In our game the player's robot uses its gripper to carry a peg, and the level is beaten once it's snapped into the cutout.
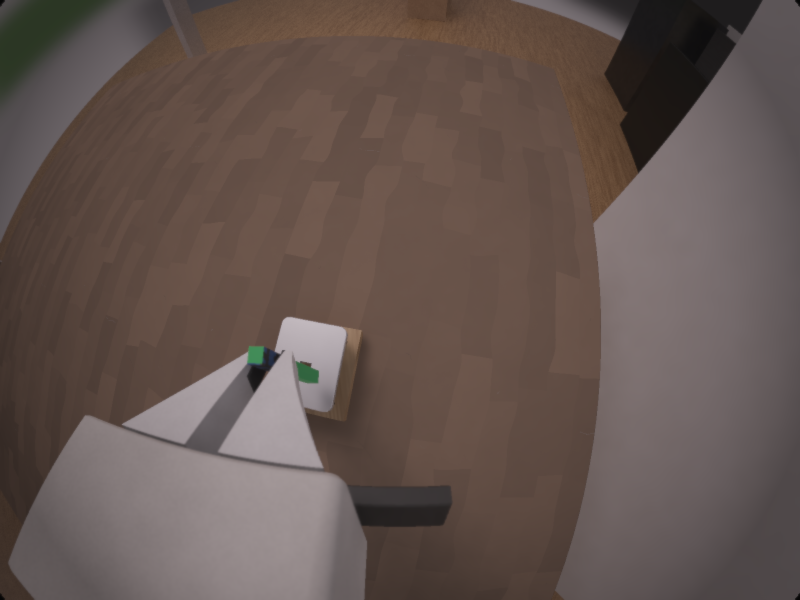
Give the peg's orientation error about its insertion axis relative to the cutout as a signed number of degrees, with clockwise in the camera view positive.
-10°
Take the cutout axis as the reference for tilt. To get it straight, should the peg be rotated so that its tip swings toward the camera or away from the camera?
Away from the camera
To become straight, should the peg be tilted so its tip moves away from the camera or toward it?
It should be tilted so its tip moves away from the camera.
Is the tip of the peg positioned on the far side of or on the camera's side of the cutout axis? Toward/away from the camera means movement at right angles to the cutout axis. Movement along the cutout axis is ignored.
Camera's side
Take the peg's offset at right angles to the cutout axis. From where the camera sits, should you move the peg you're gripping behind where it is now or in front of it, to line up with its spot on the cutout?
Behind
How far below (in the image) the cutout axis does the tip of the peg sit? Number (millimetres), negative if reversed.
3
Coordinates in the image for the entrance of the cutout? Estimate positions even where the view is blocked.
[304, 368]
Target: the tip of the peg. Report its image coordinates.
[312, 377]
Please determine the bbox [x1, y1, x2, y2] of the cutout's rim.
[297, 360, 311, 375]
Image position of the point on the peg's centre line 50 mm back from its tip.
[265, 359]
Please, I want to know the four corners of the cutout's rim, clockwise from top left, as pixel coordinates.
[300, 360], [311, 363], [309, 375], [297, 372]
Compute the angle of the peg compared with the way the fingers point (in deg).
53°
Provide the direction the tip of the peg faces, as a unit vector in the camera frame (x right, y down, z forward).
[0.13, 0.37, 0.92]
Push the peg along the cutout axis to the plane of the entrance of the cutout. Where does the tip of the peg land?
[318, 379]
